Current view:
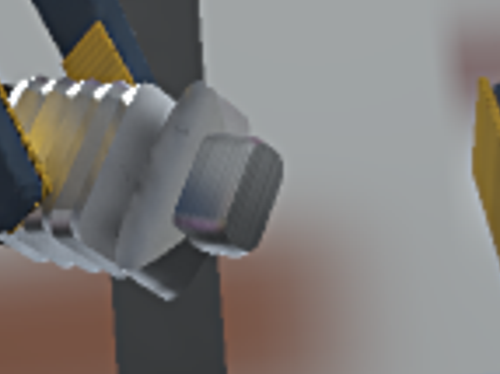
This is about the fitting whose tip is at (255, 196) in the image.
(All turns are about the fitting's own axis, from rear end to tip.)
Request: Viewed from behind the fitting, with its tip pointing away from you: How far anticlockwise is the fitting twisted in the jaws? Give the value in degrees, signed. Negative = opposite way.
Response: +31.0
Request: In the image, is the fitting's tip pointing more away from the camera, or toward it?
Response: toward
